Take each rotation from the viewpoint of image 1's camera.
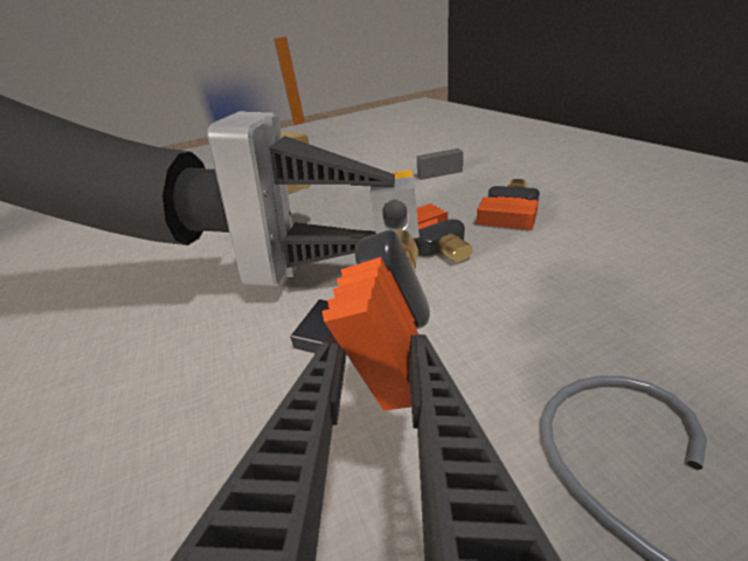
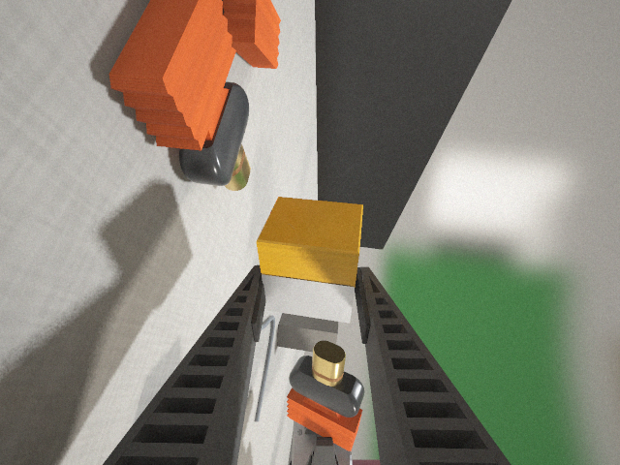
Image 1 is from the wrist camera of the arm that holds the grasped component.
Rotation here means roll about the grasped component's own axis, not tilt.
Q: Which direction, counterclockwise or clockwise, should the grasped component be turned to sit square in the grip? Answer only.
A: clockwise

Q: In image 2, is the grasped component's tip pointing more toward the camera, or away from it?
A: toward

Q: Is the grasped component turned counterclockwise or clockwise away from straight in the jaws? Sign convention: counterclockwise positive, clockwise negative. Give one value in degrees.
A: 26
